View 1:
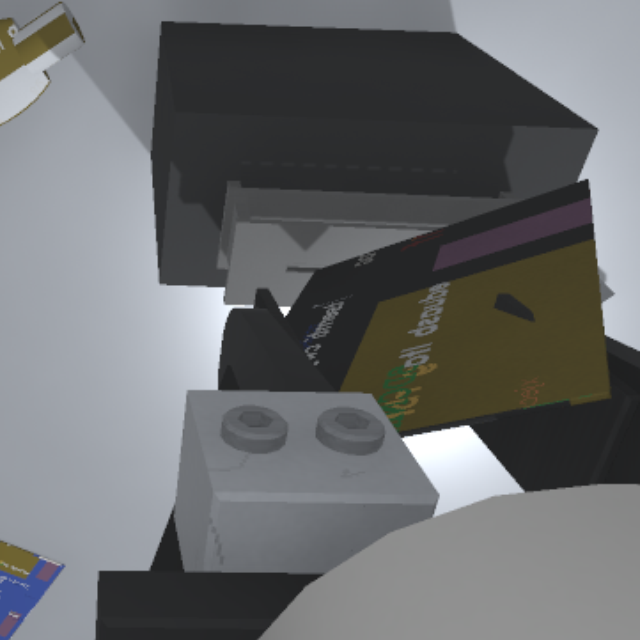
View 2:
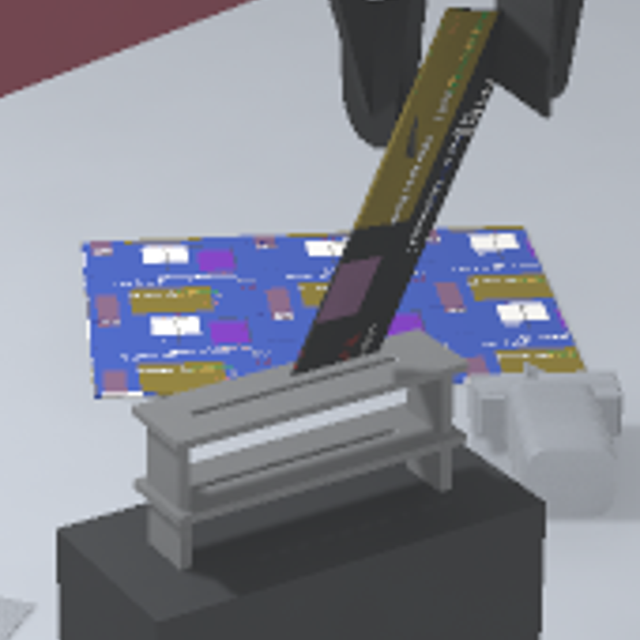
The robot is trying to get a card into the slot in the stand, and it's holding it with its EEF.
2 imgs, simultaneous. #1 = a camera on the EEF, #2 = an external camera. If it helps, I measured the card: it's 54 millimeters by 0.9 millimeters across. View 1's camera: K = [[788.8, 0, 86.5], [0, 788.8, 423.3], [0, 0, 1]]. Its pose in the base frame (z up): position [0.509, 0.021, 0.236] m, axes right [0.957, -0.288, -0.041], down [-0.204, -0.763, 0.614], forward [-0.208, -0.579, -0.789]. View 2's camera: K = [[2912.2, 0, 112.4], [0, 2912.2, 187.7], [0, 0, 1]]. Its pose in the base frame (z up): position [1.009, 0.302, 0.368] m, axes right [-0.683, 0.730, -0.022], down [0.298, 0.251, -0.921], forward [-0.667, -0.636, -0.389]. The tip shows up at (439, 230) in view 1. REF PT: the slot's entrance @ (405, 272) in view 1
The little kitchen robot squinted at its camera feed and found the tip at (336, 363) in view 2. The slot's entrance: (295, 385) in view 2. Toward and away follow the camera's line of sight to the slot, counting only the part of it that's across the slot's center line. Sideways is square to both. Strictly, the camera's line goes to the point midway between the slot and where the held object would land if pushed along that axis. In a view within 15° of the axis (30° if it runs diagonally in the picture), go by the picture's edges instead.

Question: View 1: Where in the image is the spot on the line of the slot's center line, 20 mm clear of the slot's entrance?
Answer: (431, 315)

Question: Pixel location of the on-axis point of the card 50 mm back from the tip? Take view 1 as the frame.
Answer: (403, 328)

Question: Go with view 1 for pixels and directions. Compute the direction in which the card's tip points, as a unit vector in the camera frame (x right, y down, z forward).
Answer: [0.45, -0.50, 0.74]

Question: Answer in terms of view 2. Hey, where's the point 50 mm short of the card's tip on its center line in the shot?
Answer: (423, 160)

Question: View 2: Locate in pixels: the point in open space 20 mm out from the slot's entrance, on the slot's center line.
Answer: (295, 306)

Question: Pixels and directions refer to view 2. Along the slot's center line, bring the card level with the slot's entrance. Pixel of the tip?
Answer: (335, 412)

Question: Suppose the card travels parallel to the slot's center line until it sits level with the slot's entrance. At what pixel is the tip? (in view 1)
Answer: (421, 207)

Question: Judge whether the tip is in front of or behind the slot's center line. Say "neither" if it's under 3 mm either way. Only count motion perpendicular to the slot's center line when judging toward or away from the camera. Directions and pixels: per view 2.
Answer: In front

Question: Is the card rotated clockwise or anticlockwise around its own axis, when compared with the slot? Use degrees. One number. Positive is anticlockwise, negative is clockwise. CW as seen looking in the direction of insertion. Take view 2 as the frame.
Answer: 33

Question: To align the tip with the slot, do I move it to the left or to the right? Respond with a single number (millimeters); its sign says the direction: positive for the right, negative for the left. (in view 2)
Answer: -9

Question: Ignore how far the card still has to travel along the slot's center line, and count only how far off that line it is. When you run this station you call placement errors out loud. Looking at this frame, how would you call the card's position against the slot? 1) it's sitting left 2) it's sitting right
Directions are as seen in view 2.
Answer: 2

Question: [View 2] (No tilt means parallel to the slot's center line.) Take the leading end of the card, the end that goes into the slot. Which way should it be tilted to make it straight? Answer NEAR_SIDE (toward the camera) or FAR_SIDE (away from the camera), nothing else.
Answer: FAR_SIDE

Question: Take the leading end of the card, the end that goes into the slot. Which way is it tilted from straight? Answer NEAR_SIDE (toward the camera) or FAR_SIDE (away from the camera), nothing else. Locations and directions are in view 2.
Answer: NEAR_SIDE

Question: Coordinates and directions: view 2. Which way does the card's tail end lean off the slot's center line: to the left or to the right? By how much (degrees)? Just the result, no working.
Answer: Right, 22°

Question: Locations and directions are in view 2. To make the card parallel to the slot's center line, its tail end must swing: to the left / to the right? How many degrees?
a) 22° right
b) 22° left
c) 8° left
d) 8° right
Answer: b

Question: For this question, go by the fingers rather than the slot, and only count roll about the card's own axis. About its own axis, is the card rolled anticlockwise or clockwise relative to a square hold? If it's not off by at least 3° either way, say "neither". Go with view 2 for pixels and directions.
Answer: Anticlockwise

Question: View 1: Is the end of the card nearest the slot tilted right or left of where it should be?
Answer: right

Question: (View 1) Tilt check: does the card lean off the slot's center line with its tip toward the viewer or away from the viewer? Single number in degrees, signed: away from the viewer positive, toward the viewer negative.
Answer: 19

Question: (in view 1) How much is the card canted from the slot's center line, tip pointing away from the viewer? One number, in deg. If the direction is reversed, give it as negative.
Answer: 19
